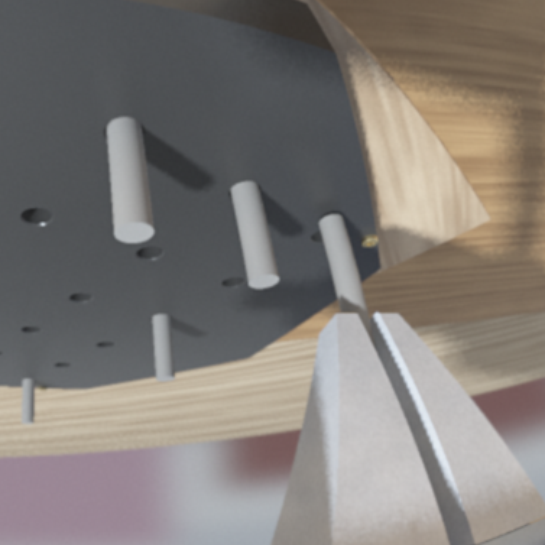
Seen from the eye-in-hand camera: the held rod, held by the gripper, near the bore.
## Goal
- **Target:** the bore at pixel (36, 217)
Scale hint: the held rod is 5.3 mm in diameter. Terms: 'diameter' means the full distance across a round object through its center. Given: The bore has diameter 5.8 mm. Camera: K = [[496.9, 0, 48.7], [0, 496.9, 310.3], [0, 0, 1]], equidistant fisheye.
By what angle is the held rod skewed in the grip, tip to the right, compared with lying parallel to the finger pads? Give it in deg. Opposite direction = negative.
0
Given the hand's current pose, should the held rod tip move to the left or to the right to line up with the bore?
Left
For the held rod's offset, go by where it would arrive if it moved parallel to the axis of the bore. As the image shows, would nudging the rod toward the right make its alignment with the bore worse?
Yes
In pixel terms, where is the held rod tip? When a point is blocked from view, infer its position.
(330, 221)
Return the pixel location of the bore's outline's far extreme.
(41, 224)
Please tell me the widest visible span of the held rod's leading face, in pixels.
25
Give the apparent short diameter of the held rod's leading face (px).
12
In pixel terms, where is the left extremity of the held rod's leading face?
(319, 222)
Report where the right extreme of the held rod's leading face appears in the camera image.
(342, 219)
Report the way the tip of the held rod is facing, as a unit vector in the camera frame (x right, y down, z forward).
[0.00, -0.92, 0.38]
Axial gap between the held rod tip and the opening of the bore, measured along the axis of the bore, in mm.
1.7 mm
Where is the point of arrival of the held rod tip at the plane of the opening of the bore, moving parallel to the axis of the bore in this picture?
(328, 214)
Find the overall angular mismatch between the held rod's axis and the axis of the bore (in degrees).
1
